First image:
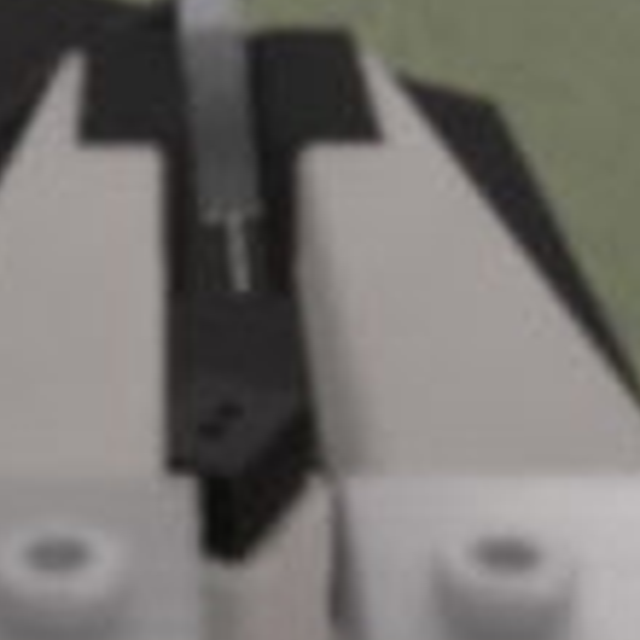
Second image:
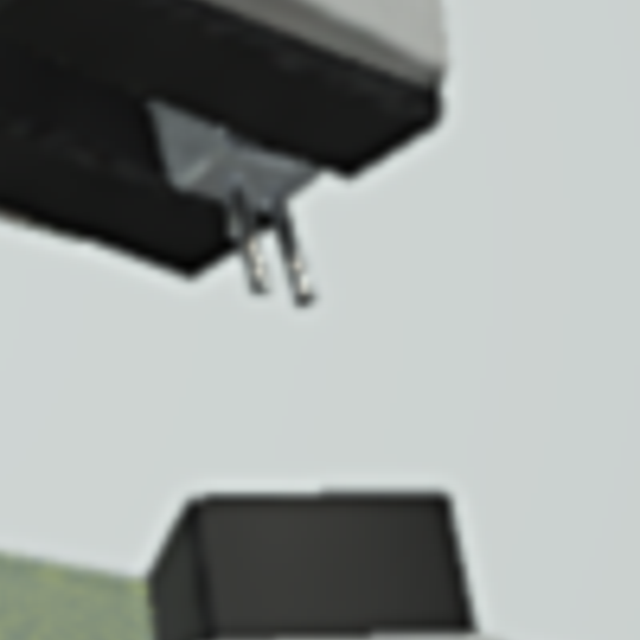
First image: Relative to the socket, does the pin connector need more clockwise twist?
Yes.

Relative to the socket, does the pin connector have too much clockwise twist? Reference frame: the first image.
No.

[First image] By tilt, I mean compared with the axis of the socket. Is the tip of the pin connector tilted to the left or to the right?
The tip is tilted to the right.

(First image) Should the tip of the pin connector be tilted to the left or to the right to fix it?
The tip should be tilted to the left.

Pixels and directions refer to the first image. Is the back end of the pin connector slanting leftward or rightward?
It slants leftward.

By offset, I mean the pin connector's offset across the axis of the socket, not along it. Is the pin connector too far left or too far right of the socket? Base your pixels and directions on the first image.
right

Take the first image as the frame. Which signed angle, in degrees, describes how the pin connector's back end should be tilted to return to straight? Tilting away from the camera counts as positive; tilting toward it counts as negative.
+2°

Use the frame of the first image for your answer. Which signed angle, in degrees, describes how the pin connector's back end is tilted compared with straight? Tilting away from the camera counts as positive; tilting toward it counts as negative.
-2°

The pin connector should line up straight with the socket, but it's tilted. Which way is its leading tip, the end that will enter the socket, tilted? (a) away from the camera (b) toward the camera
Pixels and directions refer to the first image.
a
